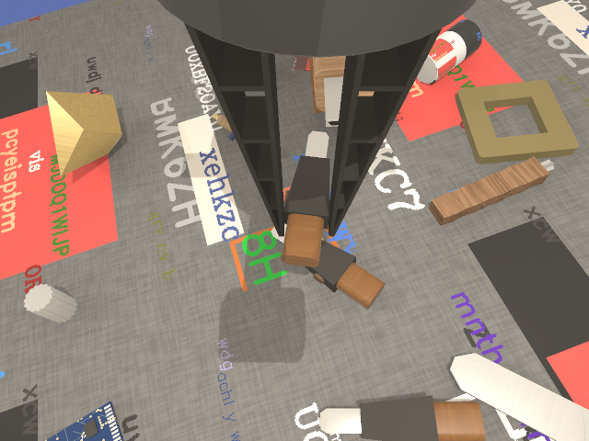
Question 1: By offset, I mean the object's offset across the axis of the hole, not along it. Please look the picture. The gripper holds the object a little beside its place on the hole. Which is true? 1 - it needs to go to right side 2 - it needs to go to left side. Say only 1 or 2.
1
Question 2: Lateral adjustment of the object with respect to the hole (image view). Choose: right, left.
Right
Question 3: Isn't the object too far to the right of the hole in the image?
No
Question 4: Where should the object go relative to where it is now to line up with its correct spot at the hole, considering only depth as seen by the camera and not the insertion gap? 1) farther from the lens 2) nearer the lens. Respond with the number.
1
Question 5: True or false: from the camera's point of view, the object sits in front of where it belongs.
True
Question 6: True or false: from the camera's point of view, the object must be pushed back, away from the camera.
True
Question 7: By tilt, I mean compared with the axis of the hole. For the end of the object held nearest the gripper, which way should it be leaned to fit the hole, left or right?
right
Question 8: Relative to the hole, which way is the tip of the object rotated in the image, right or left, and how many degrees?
Right, 8 degrees
